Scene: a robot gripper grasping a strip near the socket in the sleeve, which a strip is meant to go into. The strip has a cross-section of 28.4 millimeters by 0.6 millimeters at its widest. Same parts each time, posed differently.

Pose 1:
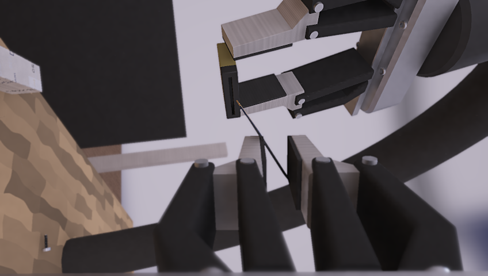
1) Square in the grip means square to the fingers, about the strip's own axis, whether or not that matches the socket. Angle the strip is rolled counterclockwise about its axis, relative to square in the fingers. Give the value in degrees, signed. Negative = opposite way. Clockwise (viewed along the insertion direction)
20.7
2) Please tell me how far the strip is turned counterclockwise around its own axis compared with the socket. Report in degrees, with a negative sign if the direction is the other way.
20.7
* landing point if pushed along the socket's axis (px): [242, 95]

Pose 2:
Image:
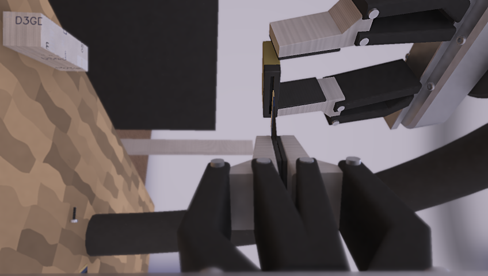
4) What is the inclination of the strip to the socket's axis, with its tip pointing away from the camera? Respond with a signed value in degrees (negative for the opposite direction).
0.0
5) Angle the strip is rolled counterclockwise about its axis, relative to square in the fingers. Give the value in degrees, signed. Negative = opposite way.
0.0
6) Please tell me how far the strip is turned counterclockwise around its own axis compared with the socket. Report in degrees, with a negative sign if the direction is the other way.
0.0
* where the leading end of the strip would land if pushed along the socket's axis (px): [271, 96]

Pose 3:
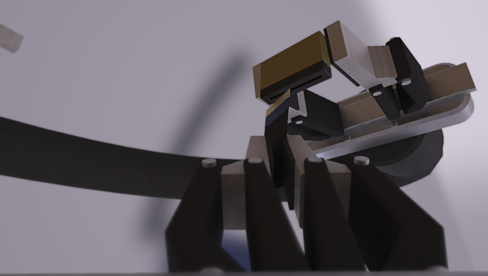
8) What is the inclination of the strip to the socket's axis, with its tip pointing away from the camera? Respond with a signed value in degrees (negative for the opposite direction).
-9.9
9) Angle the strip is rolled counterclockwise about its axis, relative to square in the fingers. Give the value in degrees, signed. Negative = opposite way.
-19.3
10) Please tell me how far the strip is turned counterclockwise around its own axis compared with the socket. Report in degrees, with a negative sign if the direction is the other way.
30.3
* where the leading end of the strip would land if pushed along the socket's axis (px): [277, 95]

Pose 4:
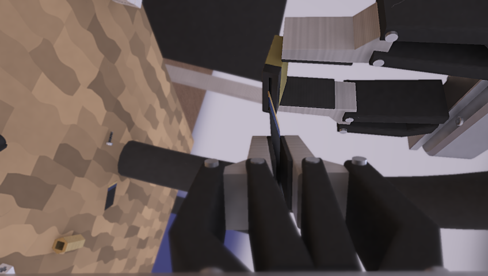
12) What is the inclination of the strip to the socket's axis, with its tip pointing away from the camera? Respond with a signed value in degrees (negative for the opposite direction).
11.7
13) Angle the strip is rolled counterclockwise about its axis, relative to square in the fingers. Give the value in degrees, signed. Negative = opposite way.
13.5
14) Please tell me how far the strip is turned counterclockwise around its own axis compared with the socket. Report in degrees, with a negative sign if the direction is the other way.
13.5
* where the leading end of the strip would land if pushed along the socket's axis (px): [276, 101]

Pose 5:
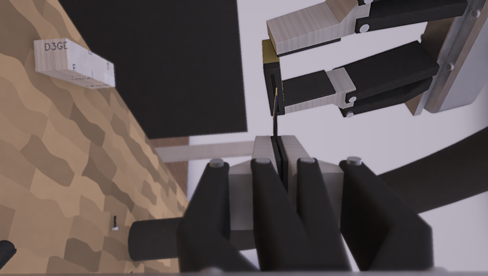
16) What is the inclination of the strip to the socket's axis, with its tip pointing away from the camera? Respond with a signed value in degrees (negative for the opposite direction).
-9.6
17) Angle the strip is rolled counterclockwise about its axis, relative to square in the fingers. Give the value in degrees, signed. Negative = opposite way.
0.2
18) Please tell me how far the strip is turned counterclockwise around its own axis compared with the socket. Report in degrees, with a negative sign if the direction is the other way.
-8.3
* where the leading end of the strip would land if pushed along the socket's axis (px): [273, 90]

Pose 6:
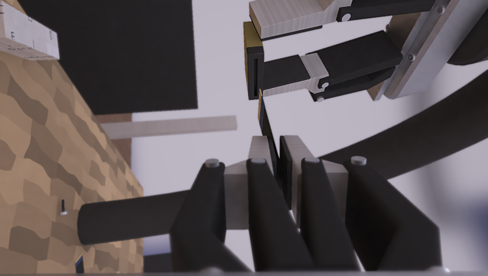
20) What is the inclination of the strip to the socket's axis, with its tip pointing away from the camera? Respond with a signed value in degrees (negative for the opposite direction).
-7.1
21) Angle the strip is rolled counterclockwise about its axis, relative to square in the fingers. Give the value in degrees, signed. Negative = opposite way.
-1.2
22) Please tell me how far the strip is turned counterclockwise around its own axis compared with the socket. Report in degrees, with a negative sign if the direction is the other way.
0.0
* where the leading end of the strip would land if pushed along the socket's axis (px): [255, 79]

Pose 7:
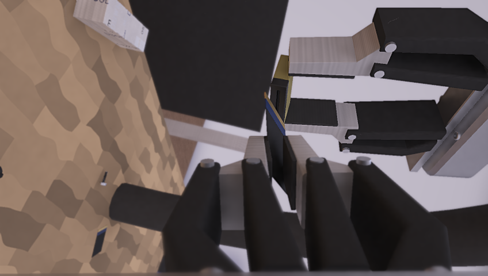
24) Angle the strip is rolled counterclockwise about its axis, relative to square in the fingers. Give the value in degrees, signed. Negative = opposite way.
23.3
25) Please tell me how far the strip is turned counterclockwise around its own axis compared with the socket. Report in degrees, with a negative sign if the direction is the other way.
23.3
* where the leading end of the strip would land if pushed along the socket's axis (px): [276, 104]

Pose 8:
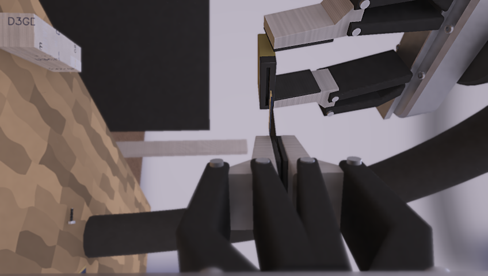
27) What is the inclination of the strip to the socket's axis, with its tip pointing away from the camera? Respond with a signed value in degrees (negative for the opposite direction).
0.1
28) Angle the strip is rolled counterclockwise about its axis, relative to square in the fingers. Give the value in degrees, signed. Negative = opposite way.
0.0
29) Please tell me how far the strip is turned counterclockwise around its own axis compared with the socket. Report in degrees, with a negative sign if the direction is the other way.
0.0
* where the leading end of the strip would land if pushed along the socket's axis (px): [267, 88]
